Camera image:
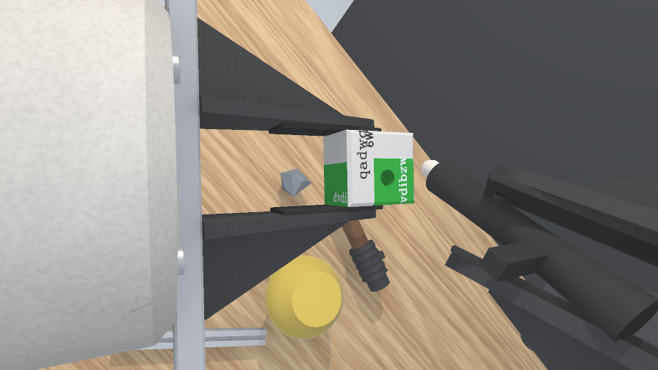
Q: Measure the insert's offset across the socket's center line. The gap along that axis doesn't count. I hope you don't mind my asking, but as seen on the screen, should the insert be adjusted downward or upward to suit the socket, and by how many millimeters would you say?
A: Downward, 2.4 mm
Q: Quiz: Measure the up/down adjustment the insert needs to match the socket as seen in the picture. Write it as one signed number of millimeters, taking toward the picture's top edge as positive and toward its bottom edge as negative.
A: -2.4 mm
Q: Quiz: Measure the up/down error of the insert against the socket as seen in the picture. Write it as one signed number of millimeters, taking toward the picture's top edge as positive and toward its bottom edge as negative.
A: +2.4 mm
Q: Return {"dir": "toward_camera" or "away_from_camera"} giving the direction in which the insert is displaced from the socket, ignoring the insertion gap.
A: {"dir": "toward_camera"}
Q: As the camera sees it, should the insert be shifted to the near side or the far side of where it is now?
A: the far side
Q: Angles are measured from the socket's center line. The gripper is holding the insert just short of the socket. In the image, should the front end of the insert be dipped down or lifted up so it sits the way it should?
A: down
